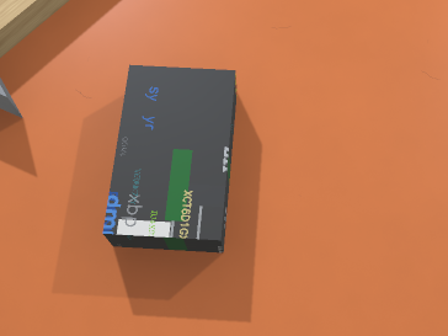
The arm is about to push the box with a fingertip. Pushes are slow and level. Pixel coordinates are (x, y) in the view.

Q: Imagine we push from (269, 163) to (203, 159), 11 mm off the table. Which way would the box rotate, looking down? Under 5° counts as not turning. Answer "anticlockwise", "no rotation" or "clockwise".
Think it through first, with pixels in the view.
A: In the view, it goes mostly left.
The center of mass is at (175, 156).
The push's line passes through the center of mass.
Pushing left, through the center of mass, slides it with almost no turn.
Answer: no rotation
